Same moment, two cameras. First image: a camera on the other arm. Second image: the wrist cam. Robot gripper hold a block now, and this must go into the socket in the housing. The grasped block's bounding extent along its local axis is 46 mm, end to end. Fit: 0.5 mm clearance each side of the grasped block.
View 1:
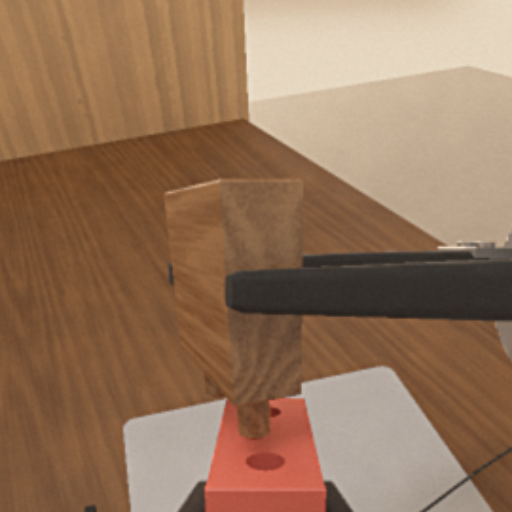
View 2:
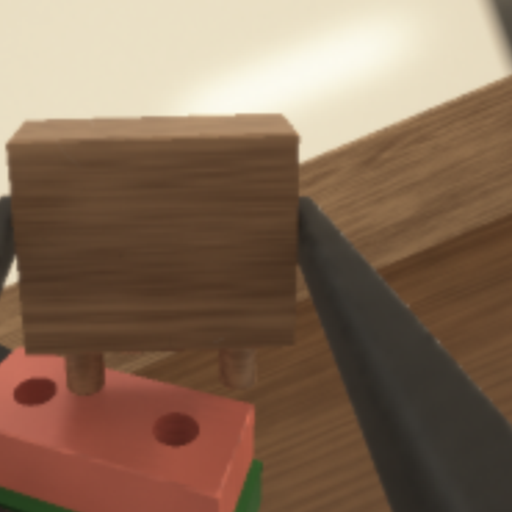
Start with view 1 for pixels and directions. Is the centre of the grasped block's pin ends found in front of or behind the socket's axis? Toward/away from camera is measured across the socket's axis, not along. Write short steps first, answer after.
View 1: leading end at [234, 411], socket at [265, 433]
View 2: leading end at [162, 383], socket at [102, 409]
Let g be the gap along the axis, d the offset away from view 1's camera, and s the offset to the right in view 1
s ≈ -6.9 mm
In view 1 it looks 5.2 mm out along the axis: 0.91 g + 0.41 d + 0.02 s = 5.2
In view 2 it looks 10.4 mm across the axis (right is positive): 0.9 d - 0.44 s = 10.4
Solving: g = 2.2 mm, d = 8.2 mm
Final answer: behind

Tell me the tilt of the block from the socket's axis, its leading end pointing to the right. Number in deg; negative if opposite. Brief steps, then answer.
Leading end at [234, 411]
30 mm back along its center line: [226, 276]
If it were straight, that would be at [230, 275]
The difference has a component of 4.2 px to the left
At about 4.88 px/mm, that's 4.2 / 4.88 = 0.9 mm
Its tail end leans asin(0.9 / 30) = 2° that way, so its leading end points to the right
Final answer: 2

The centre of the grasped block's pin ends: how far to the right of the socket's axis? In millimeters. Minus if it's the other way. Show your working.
Leading end at [234, 411], socket at [265, 433]
Gap along the axis ≈ 2.1 mm
Pushed straight in, it lands at [234, 419]
Its miss has a component of 30.3 px to the left
Scale that way ≈ 4.4 px/mm
Offset = 30.3 / 4.4 = 6.9 mm
Final answer: -6.9

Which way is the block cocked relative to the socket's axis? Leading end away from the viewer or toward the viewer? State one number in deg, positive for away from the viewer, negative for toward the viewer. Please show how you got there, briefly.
If it were straight, the block would be seen about 69° from end-on
It's seen about 67° from end-on
Its tail end leans 69 - 67 = 2° toward the viewer, so its leading end points away from the viewer
Final answer: 2

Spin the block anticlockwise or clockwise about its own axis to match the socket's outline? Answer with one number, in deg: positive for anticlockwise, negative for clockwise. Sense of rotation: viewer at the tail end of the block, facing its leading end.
-22

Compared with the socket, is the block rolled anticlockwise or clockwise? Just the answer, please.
anticlockwise
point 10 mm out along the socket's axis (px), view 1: [265, 390]
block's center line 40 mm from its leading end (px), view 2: [154, 162]
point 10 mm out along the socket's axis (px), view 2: [100, 358]
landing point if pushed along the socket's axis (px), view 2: [162, 393]
